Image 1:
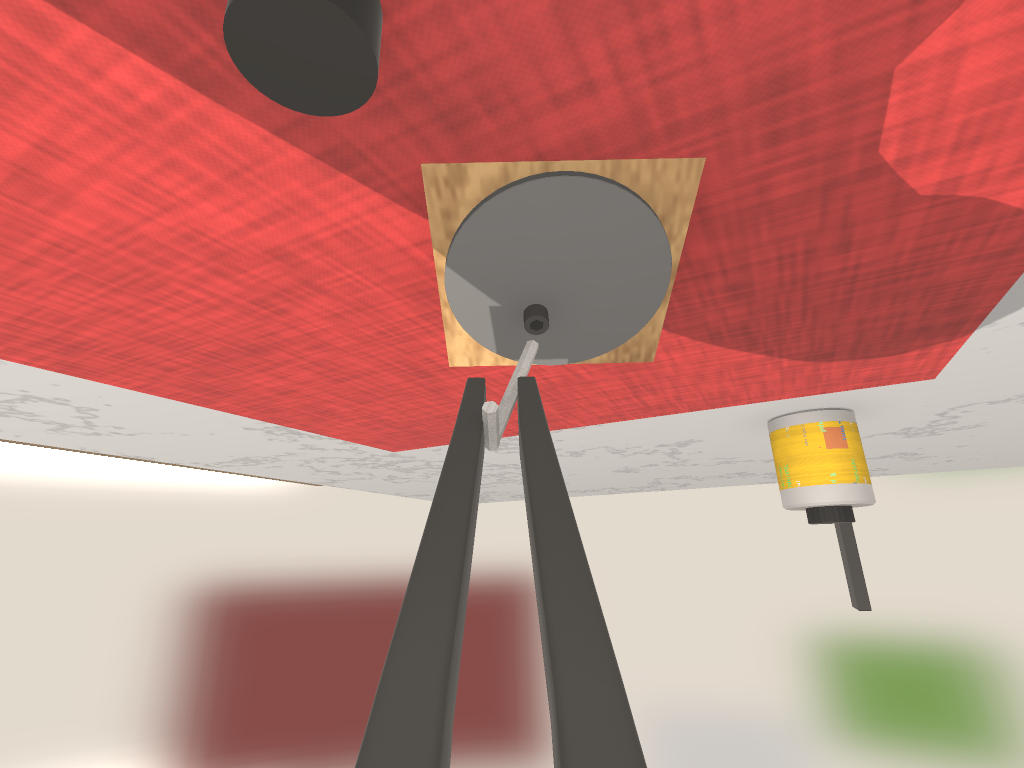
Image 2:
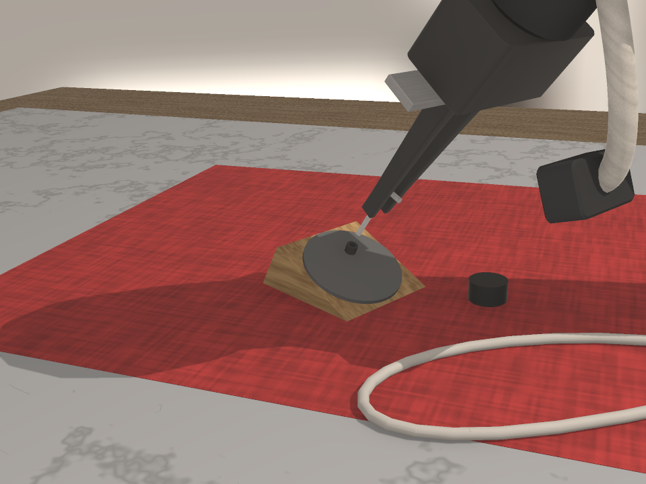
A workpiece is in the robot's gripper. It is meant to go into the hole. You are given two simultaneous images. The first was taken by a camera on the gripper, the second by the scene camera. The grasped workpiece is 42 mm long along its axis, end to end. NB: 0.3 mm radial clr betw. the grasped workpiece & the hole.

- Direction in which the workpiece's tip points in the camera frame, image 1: [0.30, -0.69, 0.66]
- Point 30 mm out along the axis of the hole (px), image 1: (542, 392)
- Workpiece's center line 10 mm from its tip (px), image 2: (364, 223)
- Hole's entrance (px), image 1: (536, 325)
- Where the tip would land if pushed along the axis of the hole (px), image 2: (354, 244)
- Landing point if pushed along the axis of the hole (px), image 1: (531, 325)
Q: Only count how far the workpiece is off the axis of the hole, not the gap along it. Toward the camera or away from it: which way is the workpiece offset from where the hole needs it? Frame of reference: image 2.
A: Away
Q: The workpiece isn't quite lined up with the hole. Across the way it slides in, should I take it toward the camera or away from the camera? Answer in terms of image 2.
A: toward
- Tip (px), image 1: (533, 344)
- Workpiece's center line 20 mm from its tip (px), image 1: (514, 388)
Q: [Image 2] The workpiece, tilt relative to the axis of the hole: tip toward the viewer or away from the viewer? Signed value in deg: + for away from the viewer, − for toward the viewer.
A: -15.7
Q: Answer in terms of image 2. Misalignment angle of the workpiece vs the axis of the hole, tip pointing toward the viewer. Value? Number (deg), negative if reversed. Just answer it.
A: 15.7
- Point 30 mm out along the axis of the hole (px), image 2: (364, 212)
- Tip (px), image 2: (357, 234)
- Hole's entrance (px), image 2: (352, 244)
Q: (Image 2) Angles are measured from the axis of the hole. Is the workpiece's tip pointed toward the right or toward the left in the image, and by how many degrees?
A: Toward the left, 10.6°
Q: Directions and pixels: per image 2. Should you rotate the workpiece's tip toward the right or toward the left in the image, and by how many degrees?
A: Toward the right, 10.6°
